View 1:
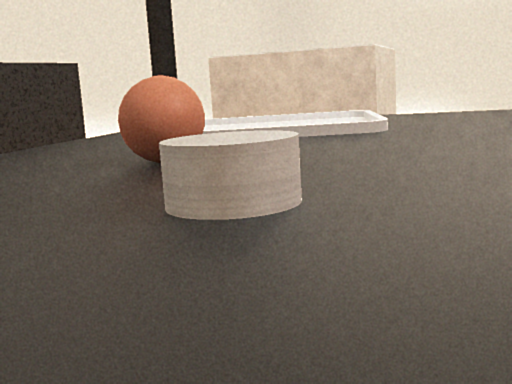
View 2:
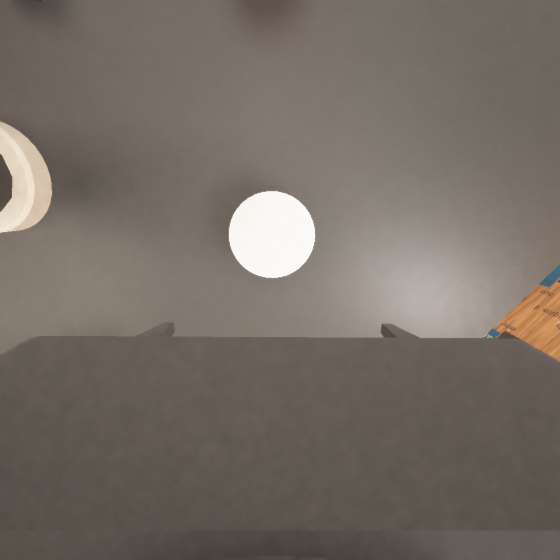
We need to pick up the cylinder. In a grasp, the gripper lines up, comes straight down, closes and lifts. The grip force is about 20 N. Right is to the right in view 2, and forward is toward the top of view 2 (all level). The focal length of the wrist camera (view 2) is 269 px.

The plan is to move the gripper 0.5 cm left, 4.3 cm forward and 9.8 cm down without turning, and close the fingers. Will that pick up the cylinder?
Yes.
